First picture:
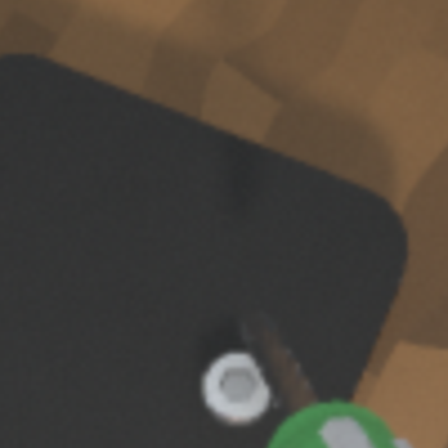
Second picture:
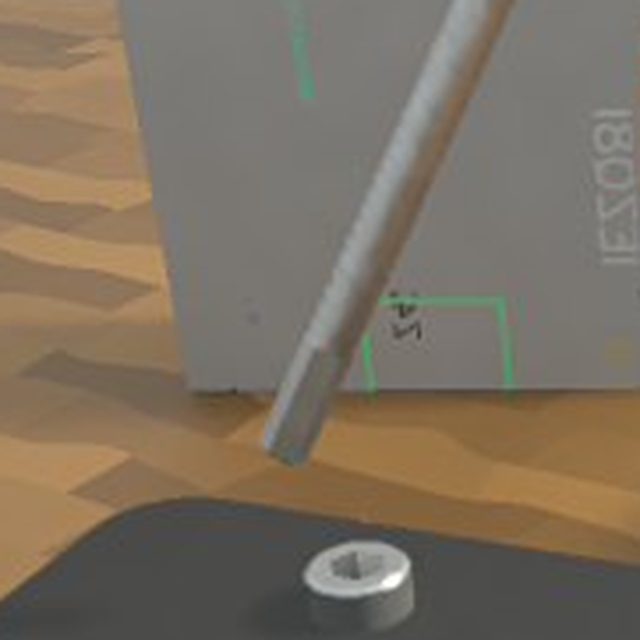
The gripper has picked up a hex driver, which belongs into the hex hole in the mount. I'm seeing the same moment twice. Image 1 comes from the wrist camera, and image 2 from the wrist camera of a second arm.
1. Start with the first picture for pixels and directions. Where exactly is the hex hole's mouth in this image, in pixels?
(237, 384)
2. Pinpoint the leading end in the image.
(255, 324)
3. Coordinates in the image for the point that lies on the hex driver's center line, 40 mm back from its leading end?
(311, 431)
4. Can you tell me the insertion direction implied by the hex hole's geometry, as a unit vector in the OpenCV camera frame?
[0.00, 0.12, 0.99]
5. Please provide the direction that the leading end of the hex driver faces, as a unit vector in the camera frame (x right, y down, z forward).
[-0.13, -0.39, 0.91]
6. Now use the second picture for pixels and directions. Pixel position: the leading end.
(281, 453)
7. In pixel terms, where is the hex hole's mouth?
(356, 565)
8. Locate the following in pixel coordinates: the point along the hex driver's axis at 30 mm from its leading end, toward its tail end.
(433, 114)
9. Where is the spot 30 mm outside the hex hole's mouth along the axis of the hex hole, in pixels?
(305, 215)
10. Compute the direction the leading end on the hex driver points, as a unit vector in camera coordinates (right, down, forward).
[-0.45, 0.82, 0.35]
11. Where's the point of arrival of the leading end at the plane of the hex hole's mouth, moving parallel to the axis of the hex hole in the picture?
(297, 556)
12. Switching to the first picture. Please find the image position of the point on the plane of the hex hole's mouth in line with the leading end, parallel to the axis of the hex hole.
(254, 344)
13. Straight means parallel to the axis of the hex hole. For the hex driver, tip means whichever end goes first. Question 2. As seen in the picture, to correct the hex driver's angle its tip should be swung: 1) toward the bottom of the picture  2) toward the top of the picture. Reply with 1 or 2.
1
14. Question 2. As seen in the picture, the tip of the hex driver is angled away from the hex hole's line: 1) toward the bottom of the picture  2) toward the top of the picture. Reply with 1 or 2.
2
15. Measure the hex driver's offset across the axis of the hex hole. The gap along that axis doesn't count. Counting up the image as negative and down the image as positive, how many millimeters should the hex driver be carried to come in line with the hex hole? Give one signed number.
+5.1 mm
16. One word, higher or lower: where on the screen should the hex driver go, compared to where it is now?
lower
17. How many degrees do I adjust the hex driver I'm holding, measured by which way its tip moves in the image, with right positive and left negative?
8°
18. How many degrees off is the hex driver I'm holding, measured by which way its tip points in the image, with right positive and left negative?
-8°
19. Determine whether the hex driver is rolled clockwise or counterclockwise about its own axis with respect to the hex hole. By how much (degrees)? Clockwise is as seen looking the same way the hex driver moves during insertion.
Unclear from this view: somewhere between 12 degrees counterclockwise and 44 degrees counterclockwise. I'd look again from closer, or from another side.
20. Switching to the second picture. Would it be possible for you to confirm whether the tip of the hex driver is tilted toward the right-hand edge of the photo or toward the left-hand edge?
It is tilted toward the left-hand edge.
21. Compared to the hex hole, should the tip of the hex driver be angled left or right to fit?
Right.
